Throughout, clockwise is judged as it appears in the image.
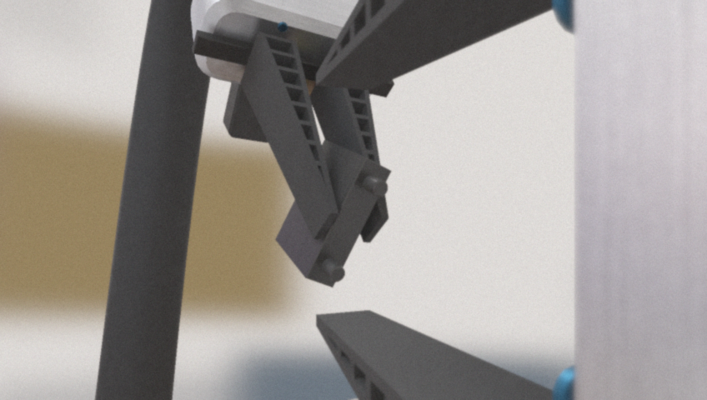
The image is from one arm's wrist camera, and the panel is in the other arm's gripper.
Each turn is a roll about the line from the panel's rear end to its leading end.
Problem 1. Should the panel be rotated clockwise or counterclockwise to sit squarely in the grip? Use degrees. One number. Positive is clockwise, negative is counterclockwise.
-16

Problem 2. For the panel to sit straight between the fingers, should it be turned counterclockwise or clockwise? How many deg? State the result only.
counterclockwise, 16°
